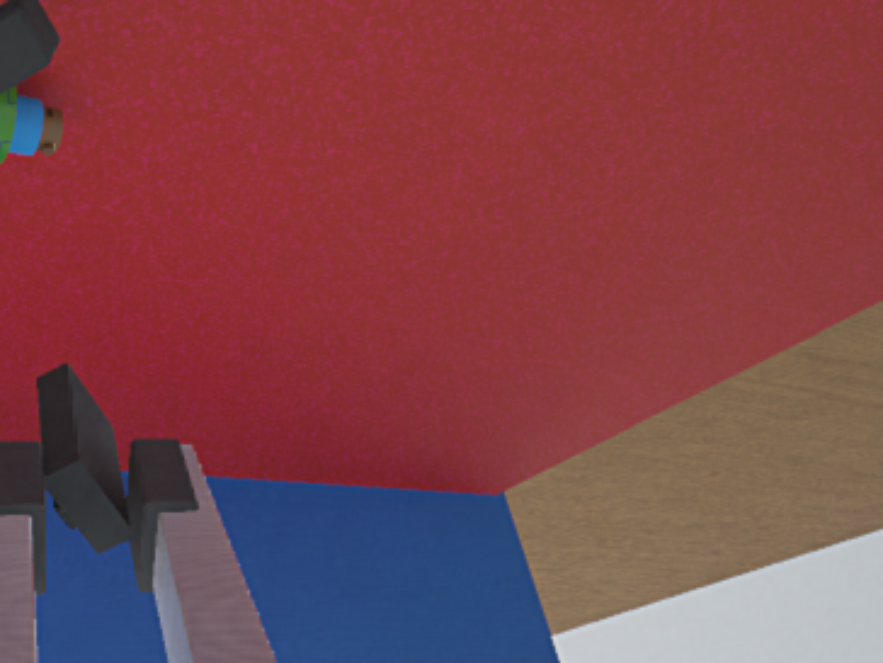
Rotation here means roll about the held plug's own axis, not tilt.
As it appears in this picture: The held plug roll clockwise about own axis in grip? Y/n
no
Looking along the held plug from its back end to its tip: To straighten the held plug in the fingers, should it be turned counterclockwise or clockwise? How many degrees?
31° clockwise
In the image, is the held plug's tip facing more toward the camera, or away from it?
away
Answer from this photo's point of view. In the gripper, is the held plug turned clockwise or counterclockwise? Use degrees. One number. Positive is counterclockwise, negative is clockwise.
31
